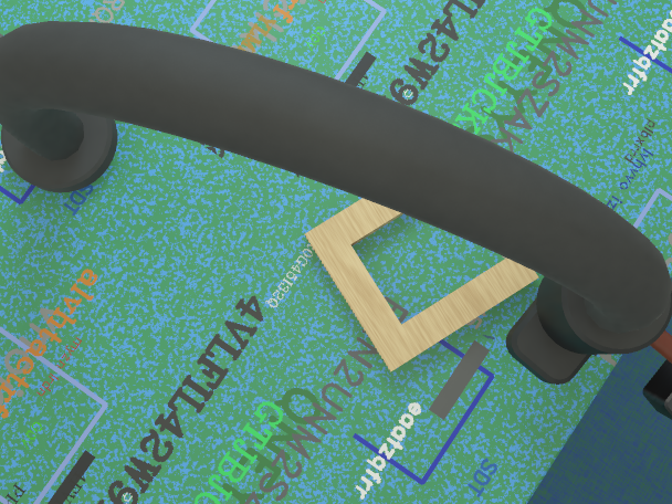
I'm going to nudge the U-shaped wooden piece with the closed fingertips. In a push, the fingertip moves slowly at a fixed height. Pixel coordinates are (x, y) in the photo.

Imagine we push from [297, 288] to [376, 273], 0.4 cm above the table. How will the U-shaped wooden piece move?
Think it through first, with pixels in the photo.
In the photo, it goes mostly right.
The center of mass is at [408, 264].
The push's line passes through the center of mass.
Pushing right, through the center of mass, slides it with almost no turn.
Answer: It slides along with almost no turn.
